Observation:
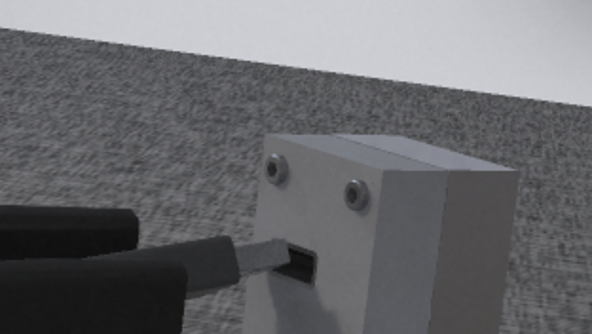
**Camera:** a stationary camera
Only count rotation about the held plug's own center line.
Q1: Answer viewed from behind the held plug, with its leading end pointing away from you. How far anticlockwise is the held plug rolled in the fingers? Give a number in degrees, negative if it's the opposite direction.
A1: 28
